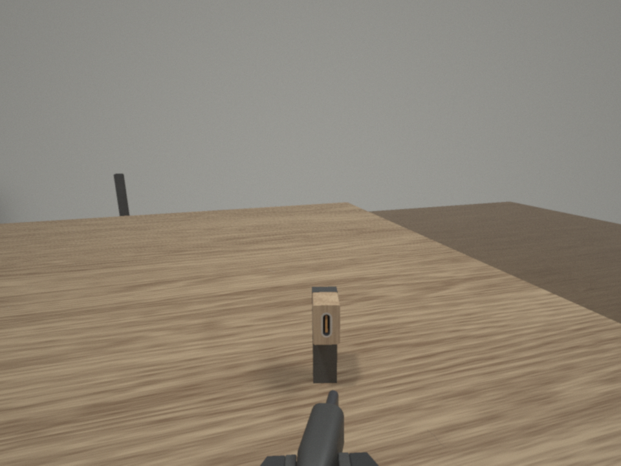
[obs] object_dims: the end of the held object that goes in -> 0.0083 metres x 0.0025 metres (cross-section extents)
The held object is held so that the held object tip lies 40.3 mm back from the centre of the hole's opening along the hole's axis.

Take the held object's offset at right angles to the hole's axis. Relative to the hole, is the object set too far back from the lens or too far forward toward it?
Too far forward toward the lens, 1 mm.
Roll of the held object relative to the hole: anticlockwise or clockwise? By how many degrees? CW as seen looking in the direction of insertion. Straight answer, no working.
1° anticlockwise
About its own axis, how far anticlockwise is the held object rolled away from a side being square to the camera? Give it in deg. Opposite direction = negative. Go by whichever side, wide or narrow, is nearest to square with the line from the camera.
13
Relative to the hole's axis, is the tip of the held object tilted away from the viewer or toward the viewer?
Away
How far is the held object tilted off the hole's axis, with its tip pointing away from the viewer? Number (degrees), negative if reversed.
3
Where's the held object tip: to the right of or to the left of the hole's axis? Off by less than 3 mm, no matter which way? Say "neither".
neither
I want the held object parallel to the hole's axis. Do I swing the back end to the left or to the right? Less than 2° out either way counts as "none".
Right
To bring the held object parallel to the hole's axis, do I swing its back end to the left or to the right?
Right
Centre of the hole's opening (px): (326, 325)
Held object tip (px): (333, 404)
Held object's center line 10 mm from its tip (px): (325, 434)
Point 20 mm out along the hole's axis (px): (330, 358)
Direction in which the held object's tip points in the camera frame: [0.24, -0.22, 0.95]
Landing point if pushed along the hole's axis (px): (325, 323)
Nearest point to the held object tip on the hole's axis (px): (336, 406)
